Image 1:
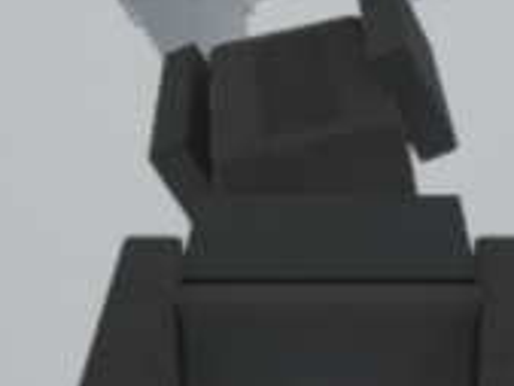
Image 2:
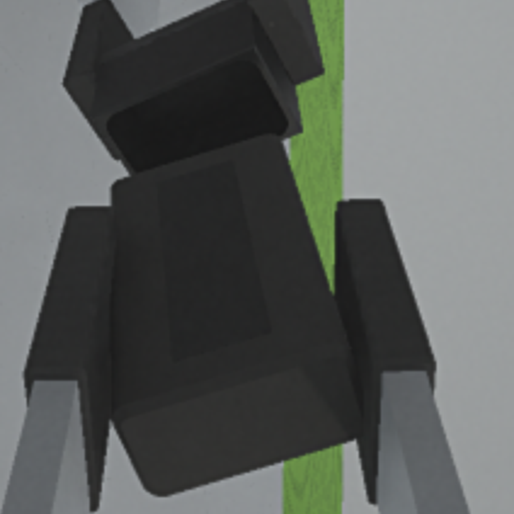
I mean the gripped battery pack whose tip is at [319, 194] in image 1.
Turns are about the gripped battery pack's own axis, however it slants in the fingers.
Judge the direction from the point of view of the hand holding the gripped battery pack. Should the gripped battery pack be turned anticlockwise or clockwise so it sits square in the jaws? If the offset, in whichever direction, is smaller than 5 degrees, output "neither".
clockwise
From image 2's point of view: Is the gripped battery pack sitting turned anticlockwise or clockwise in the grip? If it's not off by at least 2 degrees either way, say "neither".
anticlockwise
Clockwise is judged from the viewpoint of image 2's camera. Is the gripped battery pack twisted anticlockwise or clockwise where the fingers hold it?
anticlockwise
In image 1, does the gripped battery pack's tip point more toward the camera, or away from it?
toward
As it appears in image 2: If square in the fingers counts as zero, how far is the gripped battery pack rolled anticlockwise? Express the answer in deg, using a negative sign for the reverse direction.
14
